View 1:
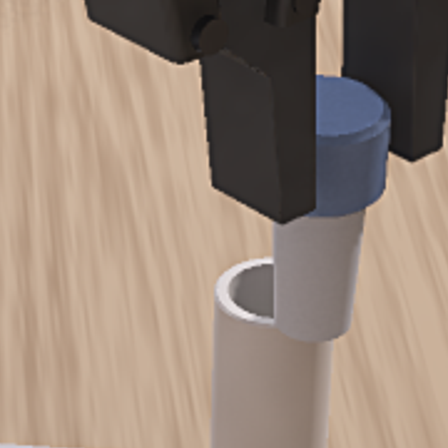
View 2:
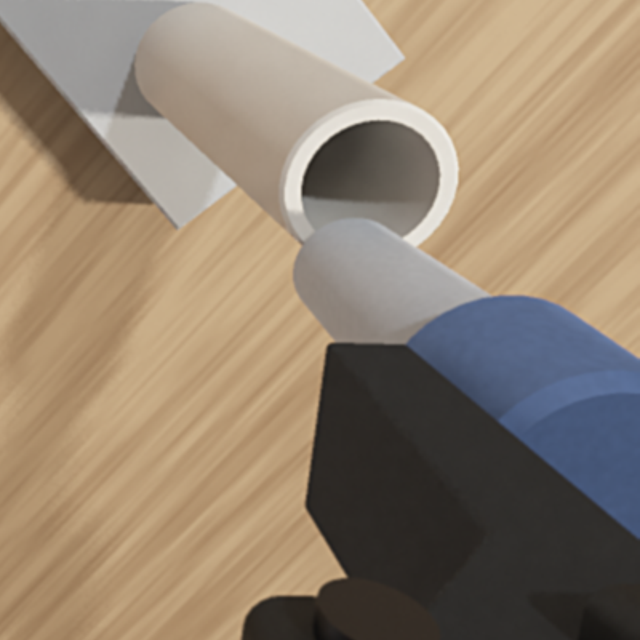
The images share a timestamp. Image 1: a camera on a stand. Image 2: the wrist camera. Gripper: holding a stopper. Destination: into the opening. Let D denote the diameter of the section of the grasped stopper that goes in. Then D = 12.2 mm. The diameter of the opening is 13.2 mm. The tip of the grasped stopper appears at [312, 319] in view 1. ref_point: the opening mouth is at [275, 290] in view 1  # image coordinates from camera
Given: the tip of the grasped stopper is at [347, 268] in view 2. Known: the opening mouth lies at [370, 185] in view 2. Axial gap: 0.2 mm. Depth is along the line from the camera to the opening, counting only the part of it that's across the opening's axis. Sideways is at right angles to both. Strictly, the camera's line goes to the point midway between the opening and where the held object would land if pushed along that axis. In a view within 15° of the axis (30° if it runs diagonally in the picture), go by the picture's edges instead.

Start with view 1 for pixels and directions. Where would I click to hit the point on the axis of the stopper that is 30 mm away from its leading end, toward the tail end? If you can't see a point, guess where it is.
[323, 130]

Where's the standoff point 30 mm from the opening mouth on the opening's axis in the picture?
[282, 103]

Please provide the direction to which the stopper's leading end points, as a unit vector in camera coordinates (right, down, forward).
[-0.04, 0.83, 0.56]

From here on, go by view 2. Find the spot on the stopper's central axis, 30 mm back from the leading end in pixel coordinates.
[561, 459]

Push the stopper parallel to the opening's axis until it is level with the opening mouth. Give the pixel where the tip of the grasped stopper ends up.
[346, 268]

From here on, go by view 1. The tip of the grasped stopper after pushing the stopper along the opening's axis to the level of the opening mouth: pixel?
[312, 320]
